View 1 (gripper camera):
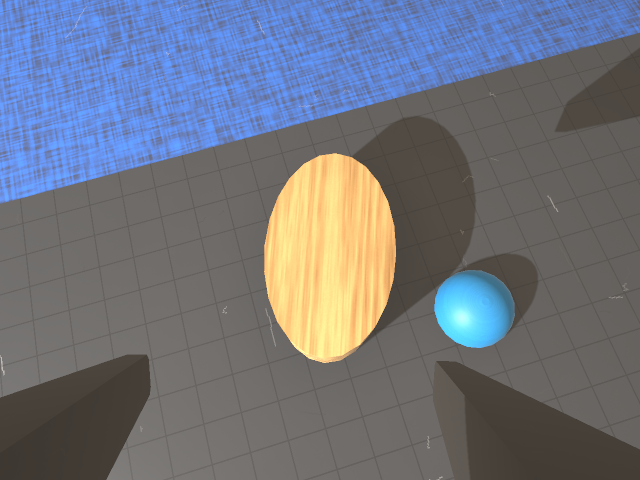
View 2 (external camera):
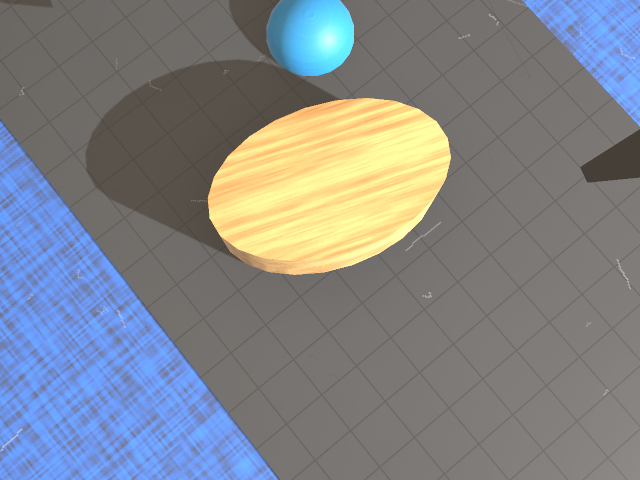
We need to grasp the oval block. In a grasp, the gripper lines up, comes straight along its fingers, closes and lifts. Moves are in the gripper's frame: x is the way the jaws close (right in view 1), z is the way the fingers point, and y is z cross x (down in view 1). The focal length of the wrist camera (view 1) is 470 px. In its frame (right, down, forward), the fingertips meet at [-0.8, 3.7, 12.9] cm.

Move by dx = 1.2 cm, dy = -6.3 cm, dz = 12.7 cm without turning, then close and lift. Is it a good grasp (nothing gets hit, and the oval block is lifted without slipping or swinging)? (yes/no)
no
